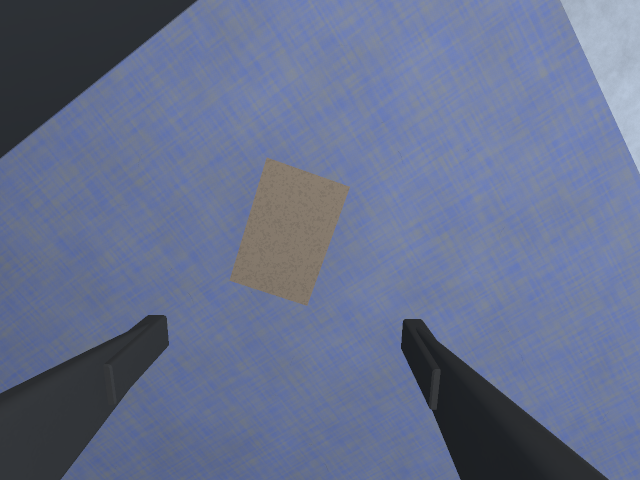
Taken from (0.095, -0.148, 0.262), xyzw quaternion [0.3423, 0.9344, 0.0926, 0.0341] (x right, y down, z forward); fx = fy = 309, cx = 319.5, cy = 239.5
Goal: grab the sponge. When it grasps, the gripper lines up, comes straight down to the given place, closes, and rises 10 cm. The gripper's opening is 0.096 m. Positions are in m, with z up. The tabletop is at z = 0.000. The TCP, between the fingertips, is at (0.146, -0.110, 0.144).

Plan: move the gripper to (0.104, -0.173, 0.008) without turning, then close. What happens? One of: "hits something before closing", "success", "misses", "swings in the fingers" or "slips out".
slips out

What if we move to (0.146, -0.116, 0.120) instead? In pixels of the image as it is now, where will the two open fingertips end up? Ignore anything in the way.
(183, 297) and (381, 300)

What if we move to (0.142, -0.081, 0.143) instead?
(224, 372) and (448, 375)
